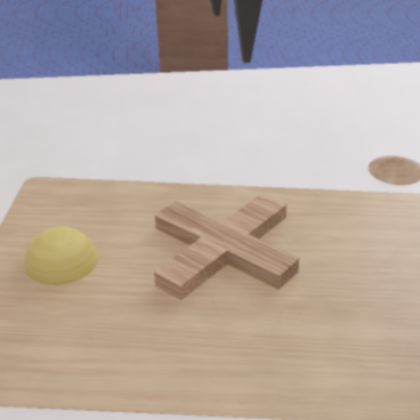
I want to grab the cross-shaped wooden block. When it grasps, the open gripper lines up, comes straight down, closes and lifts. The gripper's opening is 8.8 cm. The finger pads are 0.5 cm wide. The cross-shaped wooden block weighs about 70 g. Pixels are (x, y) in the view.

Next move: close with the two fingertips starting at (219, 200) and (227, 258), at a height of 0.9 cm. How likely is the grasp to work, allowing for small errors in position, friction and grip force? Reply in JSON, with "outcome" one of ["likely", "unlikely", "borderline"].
{"outcome": "borderline"}
